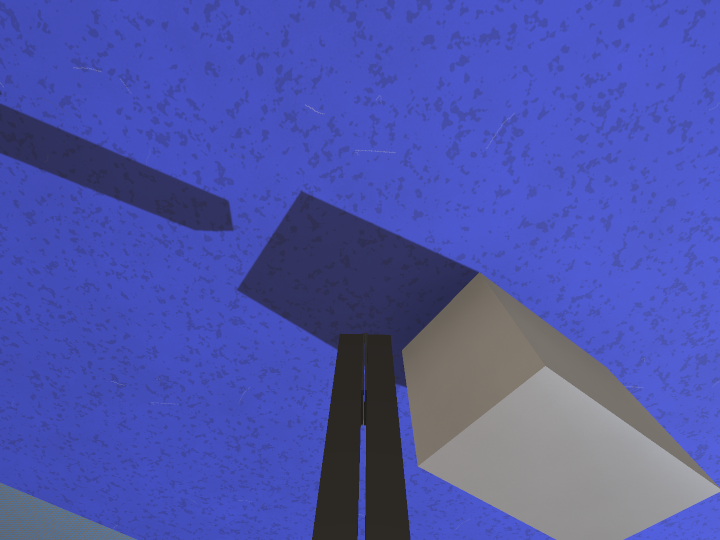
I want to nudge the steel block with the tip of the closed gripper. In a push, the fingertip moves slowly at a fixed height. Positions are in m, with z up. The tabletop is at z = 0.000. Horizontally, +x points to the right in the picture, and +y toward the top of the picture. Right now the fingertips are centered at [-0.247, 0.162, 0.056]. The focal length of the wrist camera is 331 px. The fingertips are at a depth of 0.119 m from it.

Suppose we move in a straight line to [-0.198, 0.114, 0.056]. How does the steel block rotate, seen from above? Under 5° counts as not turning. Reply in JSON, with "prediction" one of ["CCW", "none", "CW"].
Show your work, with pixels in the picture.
The push goes from [364, 349] to [480, 444].
In the picture, it goes mostly right.
The center of mass is at [531, 407]. Projected to the push's height, it's at [554, 448].
The push's line passes below the center of mass.
Pushing right, below the center of mass, turns it counterclockwise.
Answer: {"prediction": "CCW"}

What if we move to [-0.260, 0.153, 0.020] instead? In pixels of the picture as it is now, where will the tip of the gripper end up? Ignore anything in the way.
[337, 315]

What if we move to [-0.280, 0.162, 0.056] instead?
[272, 347]
